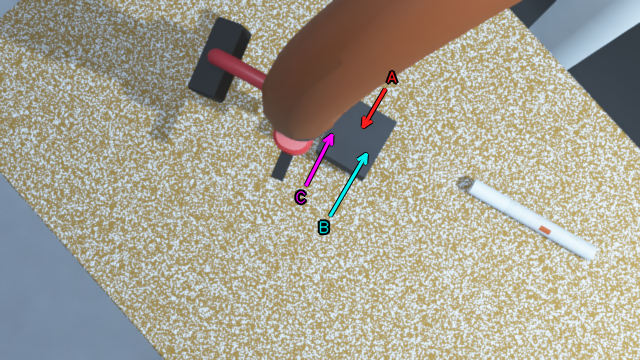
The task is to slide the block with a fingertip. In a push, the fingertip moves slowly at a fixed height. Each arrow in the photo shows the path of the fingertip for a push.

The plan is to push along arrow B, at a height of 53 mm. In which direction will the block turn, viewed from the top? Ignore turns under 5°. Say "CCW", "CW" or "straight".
CCW

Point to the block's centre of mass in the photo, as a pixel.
[355, 139]
